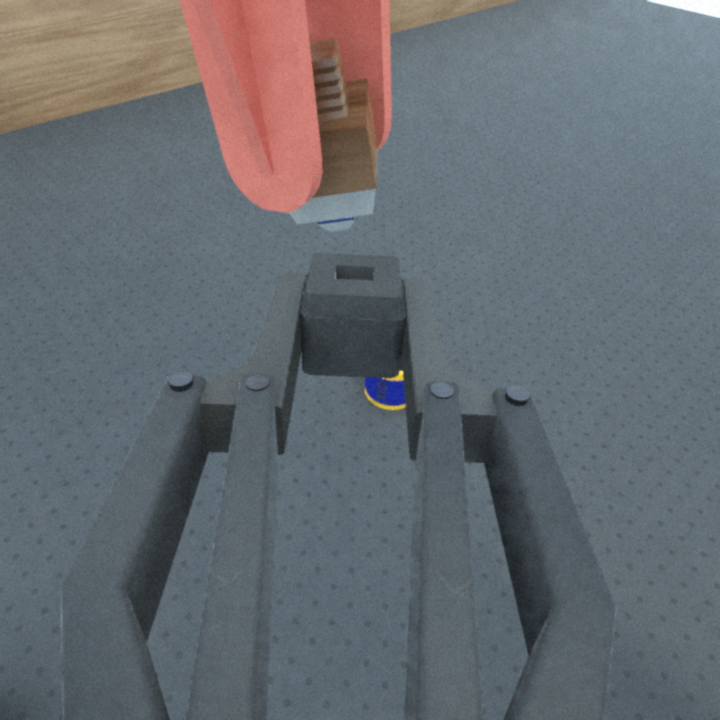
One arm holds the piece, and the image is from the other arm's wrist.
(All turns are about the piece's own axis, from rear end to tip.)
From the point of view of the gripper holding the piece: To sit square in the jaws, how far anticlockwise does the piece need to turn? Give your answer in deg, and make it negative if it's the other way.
-26.7
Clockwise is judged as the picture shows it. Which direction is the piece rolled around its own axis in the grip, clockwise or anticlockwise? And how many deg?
Anticlockwise, 26.7°
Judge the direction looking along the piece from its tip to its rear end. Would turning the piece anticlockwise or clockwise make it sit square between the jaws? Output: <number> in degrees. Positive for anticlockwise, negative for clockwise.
26.7
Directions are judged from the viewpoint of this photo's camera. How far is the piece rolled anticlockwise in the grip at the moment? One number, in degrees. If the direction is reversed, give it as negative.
26.7
